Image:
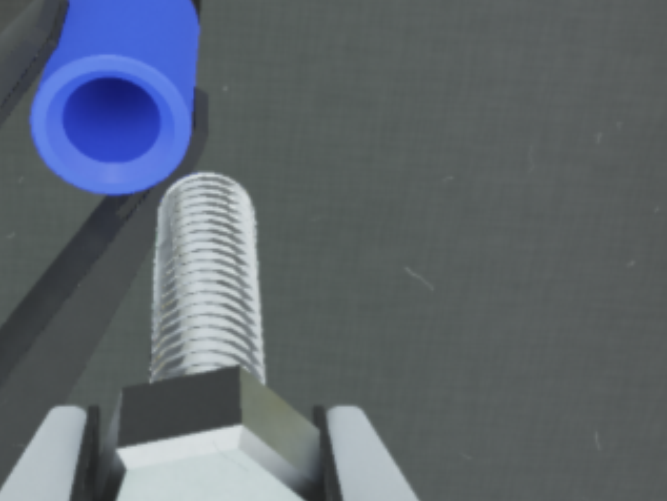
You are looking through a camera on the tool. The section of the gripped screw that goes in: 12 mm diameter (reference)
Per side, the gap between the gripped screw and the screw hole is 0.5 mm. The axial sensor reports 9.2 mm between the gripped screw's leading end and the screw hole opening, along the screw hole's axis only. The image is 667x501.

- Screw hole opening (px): (110, 128)
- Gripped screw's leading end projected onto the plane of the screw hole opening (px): (208, 171)
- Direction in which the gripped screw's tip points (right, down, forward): [0.00, -0.43, 0.90]
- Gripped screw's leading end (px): (206, 211)
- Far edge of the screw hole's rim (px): (105, 170)
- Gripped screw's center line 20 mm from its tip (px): (206, 309)
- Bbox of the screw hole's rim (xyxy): [60, 83, 159, 170]

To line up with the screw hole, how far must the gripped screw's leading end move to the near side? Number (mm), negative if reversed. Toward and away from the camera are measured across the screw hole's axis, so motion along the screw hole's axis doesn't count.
4.7

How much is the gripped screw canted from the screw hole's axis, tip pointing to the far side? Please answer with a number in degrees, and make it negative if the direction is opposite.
1
